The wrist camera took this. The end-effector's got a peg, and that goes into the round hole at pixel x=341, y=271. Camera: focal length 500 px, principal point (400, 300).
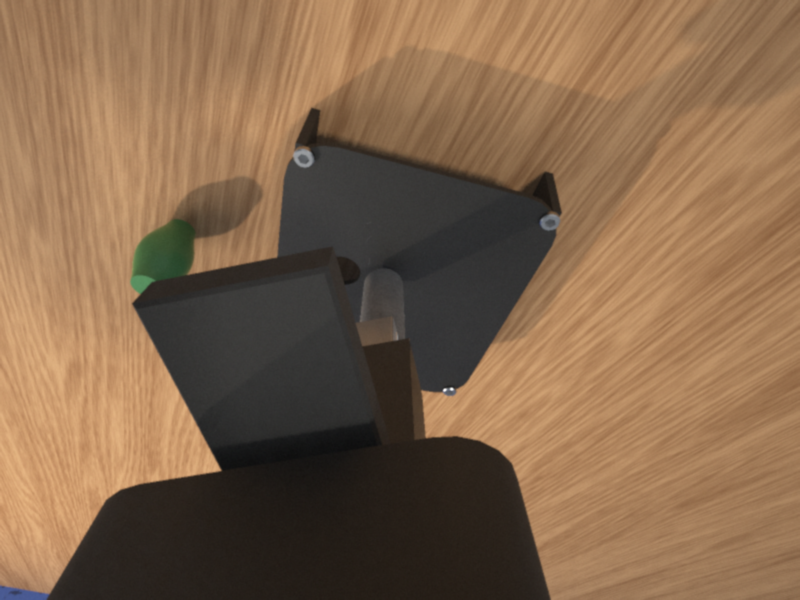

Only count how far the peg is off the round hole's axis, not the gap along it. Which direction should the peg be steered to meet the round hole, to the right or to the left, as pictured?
It should be steered to the left.
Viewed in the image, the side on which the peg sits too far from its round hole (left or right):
Right
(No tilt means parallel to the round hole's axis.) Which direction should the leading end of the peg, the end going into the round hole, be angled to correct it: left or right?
right
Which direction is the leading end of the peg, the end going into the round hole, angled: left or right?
left
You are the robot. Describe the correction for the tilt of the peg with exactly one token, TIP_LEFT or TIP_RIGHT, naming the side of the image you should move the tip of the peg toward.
TIP_RIGHT
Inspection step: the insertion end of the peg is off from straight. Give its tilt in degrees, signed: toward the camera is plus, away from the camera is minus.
-18°
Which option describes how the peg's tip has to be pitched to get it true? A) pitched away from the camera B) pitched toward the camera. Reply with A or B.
B
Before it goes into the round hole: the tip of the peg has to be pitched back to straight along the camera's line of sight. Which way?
Toward the lens
